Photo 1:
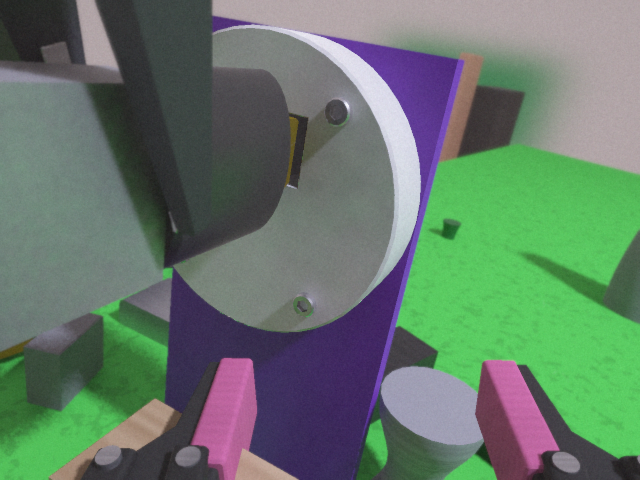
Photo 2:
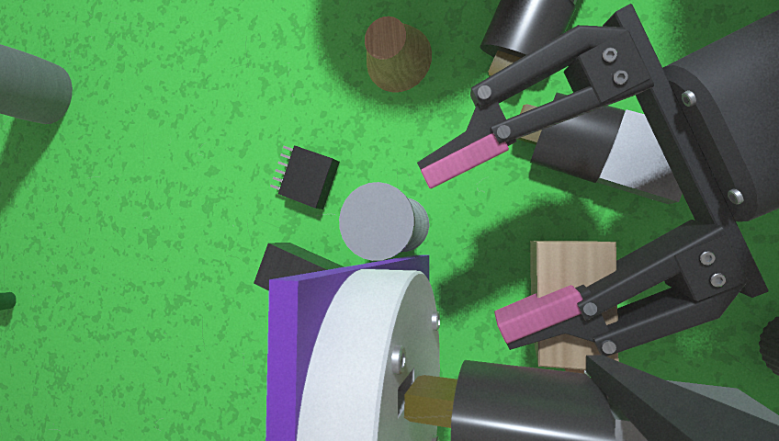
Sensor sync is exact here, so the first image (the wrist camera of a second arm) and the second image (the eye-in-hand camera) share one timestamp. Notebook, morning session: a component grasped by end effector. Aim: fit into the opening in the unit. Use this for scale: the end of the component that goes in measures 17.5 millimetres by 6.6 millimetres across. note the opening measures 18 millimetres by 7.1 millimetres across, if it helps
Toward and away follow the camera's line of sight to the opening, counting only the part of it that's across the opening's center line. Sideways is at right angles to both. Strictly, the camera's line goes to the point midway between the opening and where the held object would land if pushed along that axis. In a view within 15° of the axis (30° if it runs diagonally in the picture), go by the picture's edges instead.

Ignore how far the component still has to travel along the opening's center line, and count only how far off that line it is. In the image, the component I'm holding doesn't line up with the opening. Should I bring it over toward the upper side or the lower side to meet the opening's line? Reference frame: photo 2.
upper
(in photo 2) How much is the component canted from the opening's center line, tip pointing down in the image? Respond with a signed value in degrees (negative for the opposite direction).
-1
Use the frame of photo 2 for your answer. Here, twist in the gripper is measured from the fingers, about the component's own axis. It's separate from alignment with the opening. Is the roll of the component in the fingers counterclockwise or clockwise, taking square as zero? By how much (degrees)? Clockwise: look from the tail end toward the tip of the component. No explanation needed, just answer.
clockwise, 3°
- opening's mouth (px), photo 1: (290,150)
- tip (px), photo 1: (284,149)
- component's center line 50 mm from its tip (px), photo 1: (121,180)
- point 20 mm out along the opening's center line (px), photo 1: (243,160)
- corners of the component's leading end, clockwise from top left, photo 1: (278,115), (298,121), (289,182), (270,175)
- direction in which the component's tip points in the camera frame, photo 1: [0.48, -0.25, 0.84]
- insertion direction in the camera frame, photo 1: [0.46, -0.26, 0.85]
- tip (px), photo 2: (411,395)
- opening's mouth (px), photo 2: (406,391)
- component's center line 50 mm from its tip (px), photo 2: (613,424)
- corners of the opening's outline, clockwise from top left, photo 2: (414,368), (413,393), (398,417), (398,388)
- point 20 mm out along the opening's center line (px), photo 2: (480,399)
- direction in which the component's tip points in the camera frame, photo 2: [-0.96, -0.03, 0.28]
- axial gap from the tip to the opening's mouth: 1 mm
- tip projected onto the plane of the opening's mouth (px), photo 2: (406,395)
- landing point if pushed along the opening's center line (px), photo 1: (286,148)
